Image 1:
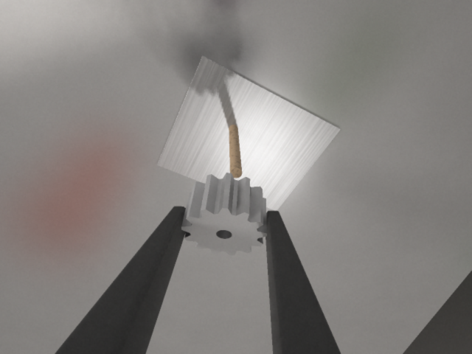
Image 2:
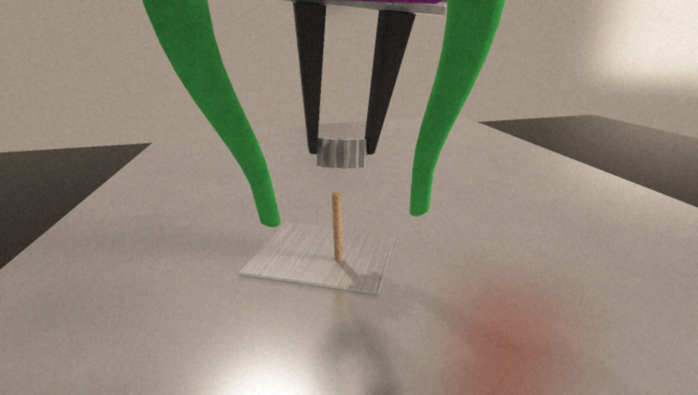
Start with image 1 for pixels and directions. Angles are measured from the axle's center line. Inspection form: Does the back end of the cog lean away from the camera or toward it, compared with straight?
The back end leans 11° away from the camera.

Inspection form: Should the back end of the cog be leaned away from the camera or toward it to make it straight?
The back end should be leaned 11° toward the camera.

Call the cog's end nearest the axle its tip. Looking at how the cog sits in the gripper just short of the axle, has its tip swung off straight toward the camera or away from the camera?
Its tip has swung 11° toward the camera.

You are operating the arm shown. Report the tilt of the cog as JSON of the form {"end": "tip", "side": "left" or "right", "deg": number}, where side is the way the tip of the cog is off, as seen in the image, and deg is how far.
{"end": "tip", "side": "right", "deg": 5}

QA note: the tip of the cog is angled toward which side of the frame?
Right

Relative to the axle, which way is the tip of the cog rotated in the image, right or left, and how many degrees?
Right, 5 degrees

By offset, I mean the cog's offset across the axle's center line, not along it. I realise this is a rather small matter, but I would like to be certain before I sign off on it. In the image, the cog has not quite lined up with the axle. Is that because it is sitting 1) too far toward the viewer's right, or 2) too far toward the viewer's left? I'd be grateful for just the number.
2

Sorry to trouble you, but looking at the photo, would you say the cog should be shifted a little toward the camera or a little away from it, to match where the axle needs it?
toward

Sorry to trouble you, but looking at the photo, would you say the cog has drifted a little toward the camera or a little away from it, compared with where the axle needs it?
away

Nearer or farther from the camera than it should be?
farther
